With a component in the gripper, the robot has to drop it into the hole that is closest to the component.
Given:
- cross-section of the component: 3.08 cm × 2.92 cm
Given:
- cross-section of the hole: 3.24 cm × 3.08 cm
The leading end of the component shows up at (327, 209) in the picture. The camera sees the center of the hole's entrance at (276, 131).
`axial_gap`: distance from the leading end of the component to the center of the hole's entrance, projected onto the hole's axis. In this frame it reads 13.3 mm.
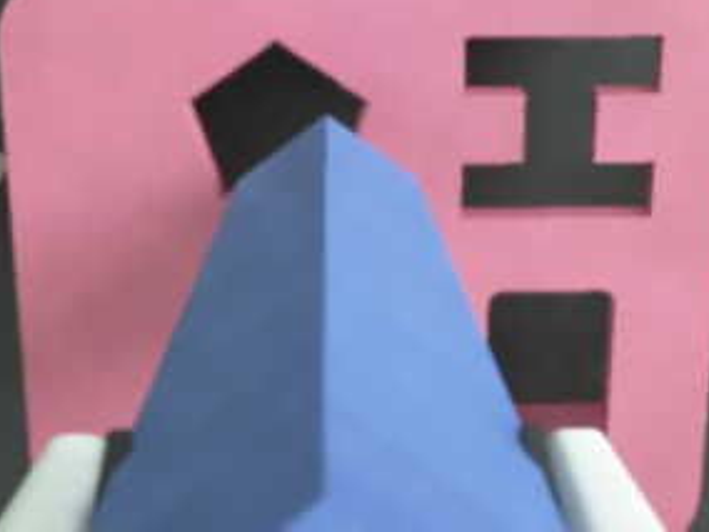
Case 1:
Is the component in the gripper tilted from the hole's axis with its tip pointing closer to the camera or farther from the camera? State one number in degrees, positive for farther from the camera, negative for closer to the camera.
+15

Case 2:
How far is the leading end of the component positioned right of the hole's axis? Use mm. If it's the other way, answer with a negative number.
+9.5

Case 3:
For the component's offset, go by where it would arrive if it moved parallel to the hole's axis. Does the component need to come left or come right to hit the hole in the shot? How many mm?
Left, 9.5 mm

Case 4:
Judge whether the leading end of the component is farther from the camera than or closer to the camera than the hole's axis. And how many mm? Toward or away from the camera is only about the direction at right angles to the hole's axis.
Farther, 8.1 mm

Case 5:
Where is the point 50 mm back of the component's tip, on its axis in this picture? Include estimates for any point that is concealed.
(327, 301)

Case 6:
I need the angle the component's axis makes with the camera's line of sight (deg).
13 degrees

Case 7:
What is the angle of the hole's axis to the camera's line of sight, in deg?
24 degrees

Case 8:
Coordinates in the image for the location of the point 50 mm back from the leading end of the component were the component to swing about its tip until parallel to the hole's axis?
(329, 403)
